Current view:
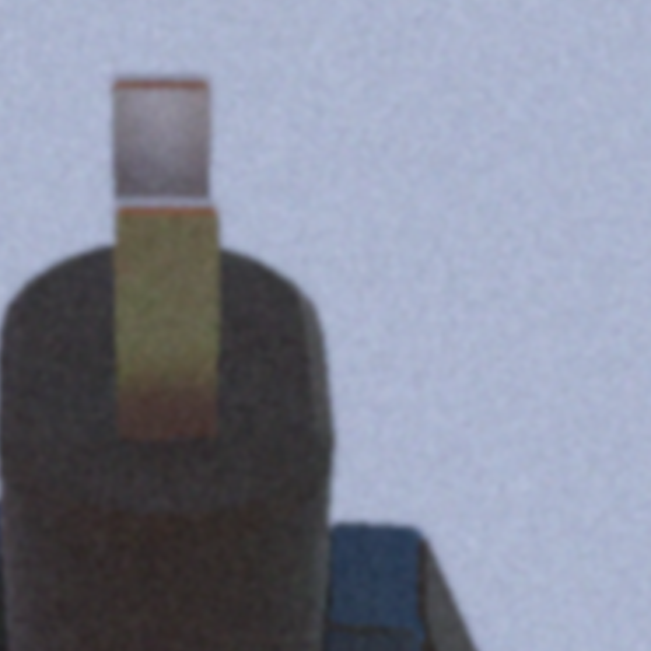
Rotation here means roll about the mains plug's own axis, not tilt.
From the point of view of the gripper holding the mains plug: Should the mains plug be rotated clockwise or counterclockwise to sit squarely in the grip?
counterclockwise
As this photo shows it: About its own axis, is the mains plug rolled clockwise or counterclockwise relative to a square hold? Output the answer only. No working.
counterclockwise
